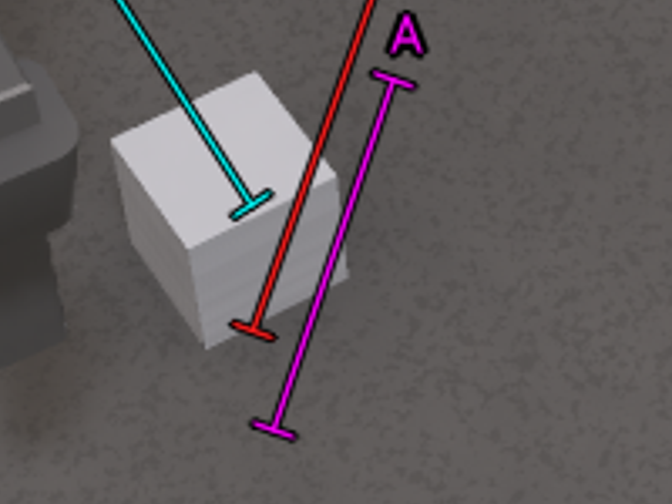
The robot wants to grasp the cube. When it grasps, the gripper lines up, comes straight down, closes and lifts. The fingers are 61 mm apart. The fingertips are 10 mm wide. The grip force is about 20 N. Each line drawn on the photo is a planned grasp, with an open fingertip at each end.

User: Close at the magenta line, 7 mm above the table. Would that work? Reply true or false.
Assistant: false
